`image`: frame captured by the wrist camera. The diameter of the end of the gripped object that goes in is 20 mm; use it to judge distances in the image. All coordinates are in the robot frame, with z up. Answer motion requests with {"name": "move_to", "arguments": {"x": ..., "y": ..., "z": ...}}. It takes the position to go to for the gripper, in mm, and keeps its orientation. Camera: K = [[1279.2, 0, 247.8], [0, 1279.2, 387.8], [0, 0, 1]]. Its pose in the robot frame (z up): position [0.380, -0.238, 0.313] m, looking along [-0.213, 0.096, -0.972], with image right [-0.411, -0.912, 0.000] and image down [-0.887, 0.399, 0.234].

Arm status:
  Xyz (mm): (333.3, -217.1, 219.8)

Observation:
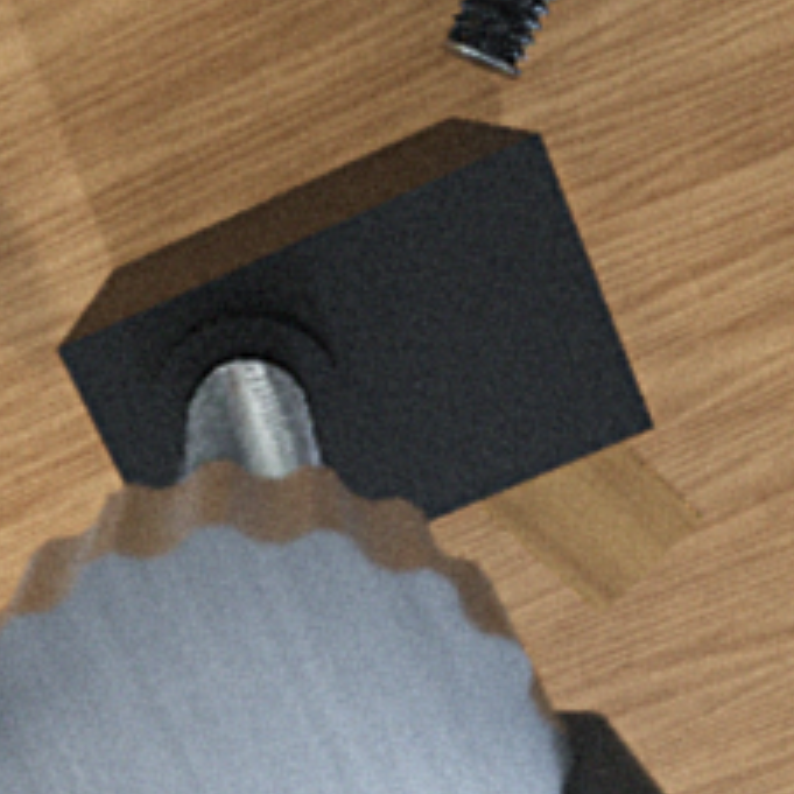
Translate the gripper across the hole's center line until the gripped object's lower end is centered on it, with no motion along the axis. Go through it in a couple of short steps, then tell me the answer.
Now at (333.3, -217.1, 219.8)
Move by (0.1, 0.0, 0.0)
x: 333.3 + 0.1 = 333.4
y: -217.1 + 0.0 = -217.1
z: 219.8 + 0.0 = 219.8
Answer: {"name": "move_to", "arguments": {"x": 333.4, "y": -217.1, "z": 219.8}}
